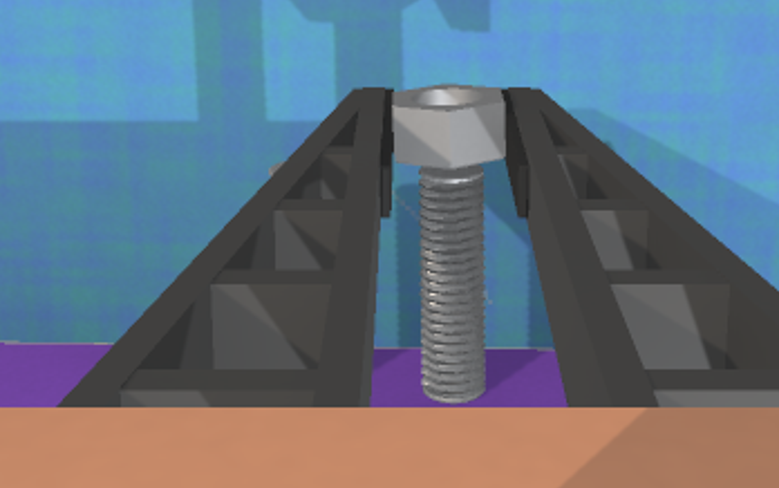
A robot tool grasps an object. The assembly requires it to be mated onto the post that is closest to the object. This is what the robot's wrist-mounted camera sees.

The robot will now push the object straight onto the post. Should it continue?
Yes. It's lined up and straight, so push it straight on.
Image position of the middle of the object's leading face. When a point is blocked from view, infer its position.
(449, 153)
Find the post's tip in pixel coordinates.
(451, 168)
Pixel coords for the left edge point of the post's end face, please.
(419, 168)
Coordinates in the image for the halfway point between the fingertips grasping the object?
(446, 109)
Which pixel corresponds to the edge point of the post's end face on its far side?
(451, 159)
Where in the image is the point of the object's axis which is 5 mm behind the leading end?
(447, 111)
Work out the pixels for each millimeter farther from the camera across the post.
2.5
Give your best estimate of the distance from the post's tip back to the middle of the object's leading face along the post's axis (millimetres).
1.9 mm
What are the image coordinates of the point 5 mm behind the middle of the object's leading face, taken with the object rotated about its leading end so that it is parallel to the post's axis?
(449, 112)
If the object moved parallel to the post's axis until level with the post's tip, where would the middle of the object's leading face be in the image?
(449, 168)
